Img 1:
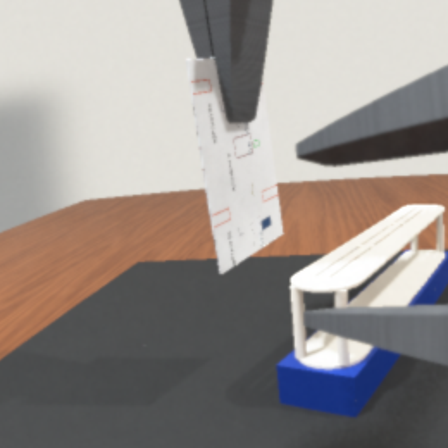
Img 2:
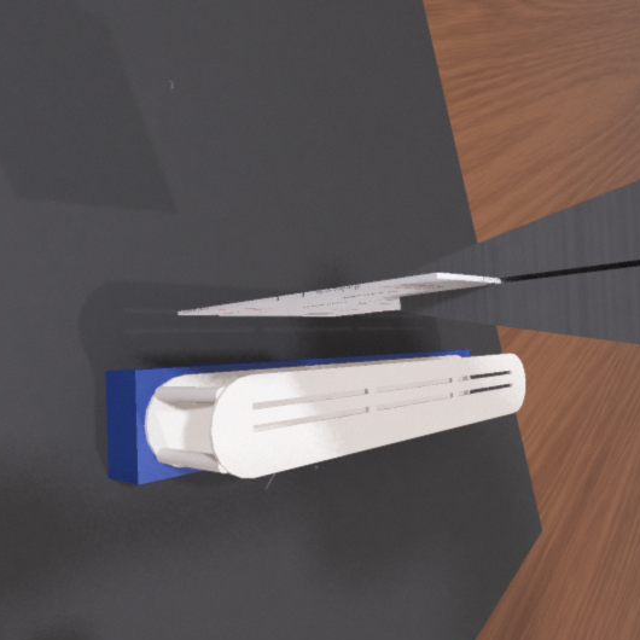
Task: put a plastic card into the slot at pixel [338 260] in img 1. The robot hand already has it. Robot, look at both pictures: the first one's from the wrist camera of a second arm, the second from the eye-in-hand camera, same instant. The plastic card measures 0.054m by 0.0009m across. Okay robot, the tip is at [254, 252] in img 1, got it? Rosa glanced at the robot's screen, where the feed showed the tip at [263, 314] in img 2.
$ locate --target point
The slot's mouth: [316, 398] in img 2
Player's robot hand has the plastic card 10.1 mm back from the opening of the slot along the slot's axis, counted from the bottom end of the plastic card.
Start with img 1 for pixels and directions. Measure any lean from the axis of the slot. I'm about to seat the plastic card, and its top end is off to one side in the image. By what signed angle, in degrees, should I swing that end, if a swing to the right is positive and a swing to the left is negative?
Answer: 3°

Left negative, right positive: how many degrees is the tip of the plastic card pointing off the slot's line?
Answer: 3°

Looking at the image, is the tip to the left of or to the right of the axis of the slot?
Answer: Left

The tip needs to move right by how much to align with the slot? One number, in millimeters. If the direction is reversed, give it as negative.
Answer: +38.5

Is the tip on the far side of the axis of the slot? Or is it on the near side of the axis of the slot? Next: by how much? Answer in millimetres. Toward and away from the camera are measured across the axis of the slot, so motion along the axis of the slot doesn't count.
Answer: Near side, 14.3 mm

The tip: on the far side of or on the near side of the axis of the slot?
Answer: Near side

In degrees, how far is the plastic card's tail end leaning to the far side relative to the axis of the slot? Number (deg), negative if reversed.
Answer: -5

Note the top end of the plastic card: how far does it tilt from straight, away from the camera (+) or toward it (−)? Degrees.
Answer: -5°
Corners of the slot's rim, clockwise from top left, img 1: [312, 276], [356, 246], [360, 246], [317, 276]
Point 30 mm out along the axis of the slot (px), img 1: [335, 197]
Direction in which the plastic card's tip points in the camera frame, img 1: [0.13, 0.94, 0.32]
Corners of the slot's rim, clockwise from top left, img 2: [252, 402], [367, 388], [367, 394], [253, 410]
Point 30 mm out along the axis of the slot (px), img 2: [385, 400]
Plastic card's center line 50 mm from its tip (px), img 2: [388, 299]
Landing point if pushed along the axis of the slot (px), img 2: [241, 316]
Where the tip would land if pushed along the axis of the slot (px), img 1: [256, 274]

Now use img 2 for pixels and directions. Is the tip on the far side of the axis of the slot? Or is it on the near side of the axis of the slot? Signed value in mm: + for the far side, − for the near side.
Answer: -31.2

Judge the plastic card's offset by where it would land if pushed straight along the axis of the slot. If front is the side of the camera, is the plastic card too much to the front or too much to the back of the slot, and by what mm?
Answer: Too much to the front, 31.2 mm.
